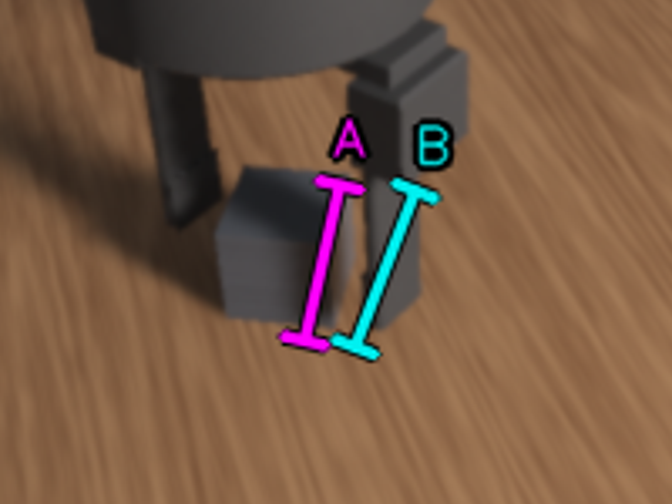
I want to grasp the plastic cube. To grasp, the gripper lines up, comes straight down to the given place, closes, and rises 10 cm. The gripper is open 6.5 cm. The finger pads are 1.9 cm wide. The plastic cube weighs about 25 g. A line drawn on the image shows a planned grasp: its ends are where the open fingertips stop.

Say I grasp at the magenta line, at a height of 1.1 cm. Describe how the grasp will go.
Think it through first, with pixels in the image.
Open fingertips: (304, 340) and (339, 185)
Way in: clear.
The fingers overlap it by 1.9 cm from their tips.
Width at the pads: 3.0 cm
Once gripped, the pads press on it head-on.
Weight: about 25 g
Center of mass: (288, 246), 1.0 cm horizontally from the middle of where it's gripped
The pads can hold that.
Answer: It's held firmly, and lifts cleanly.
